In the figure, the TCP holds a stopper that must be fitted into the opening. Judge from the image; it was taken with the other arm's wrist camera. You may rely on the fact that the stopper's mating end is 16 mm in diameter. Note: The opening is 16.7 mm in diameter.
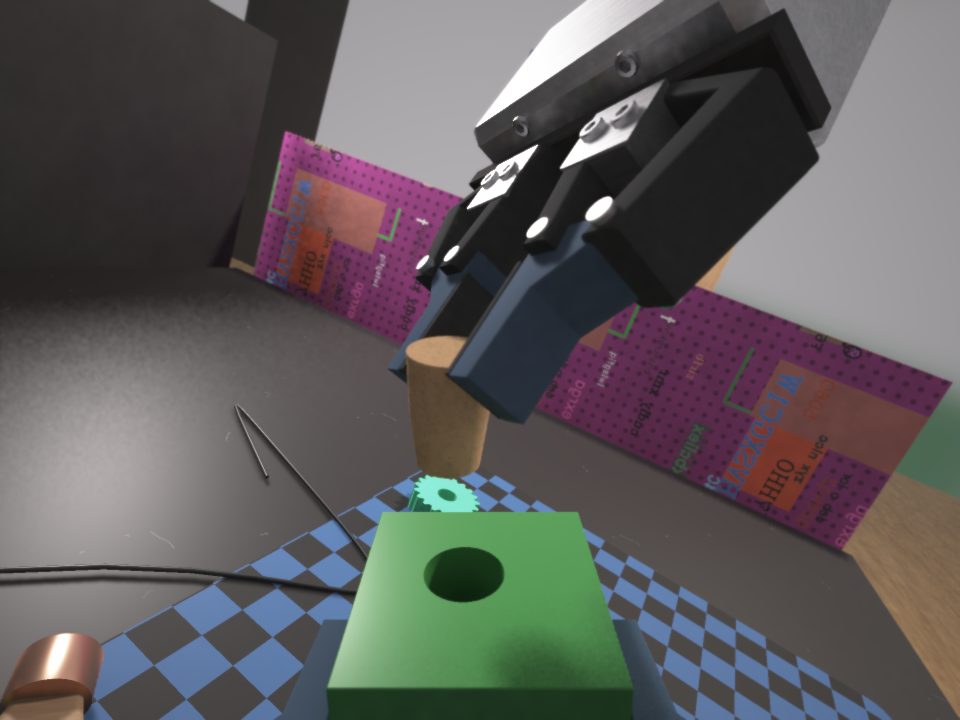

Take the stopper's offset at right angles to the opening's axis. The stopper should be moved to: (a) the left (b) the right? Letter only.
b
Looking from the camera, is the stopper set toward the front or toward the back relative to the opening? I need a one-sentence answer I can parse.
It is set toward the back.
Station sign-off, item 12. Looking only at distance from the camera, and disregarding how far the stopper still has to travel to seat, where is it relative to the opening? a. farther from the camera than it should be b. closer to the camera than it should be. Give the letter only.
a
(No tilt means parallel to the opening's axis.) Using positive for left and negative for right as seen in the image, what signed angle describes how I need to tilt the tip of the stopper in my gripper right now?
-2°
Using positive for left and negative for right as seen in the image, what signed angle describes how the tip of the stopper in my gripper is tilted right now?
2°
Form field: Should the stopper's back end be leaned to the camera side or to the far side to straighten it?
The back end should be leaned 5° to the far side.
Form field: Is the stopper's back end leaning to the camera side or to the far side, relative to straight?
The back end leans 5° to the camera side.
